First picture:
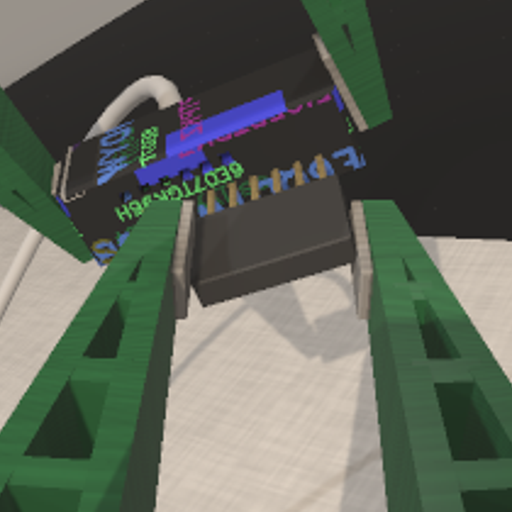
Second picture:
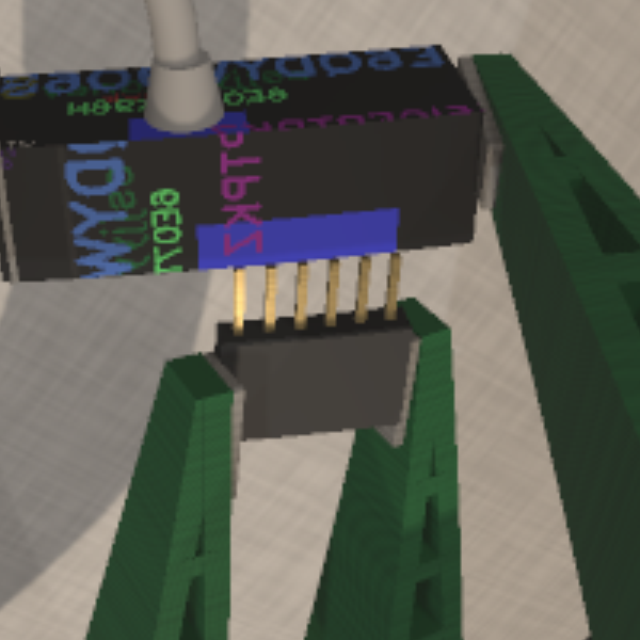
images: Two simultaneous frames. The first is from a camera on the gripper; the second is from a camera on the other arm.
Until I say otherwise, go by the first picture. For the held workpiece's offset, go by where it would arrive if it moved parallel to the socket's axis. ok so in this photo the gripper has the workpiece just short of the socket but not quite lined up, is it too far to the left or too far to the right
too far to the right

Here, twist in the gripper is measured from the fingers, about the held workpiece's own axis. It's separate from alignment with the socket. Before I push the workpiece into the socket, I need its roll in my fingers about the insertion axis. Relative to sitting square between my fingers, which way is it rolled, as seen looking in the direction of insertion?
Counterclockwise

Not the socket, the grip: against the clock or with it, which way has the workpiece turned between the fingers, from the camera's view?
against

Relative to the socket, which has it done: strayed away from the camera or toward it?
toward

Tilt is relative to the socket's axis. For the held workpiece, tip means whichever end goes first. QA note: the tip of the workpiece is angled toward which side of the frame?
Right

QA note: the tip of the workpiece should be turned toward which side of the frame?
Left

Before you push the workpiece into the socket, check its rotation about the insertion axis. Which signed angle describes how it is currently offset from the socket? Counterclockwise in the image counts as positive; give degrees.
-2.3°

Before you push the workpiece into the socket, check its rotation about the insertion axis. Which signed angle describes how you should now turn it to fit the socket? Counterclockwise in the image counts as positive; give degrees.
+2.3°

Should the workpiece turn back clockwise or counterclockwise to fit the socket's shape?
counterclockwise
